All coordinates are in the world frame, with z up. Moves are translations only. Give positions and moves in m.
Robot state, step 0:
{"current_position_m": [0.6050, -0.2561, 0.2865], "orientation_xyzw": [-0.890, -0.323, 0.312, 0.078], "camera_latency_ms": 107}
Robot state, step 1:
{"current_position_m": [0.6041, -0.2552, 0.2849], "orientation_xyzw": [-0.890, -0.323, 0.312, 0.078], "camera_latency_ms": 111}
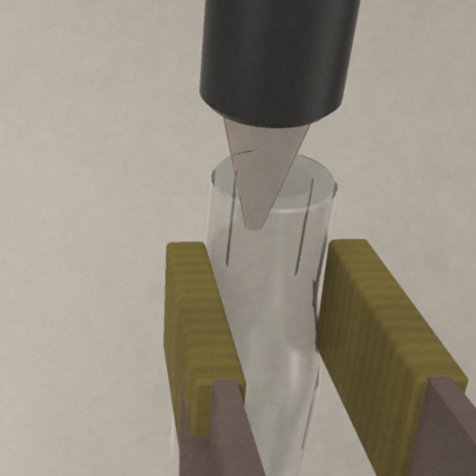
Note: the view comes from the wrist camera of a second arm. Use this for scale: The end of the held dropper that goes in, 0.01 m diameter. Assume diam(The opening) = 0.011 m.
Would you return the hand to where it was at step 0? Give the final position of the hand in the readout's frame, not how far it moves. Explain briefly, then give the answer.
Now at [0.6041, -0.2552, 0.2849]
Move by [0.0009, -0.0009, 0.0016]
x: 0.6041 + 0.0009 = 0.6050
y: -0.2552 - 0.0009 = -0.2561
z: 0.2849 + 0.0016 = 0.2865
Final answer: [0.6050, -0.2561, 0.2865]
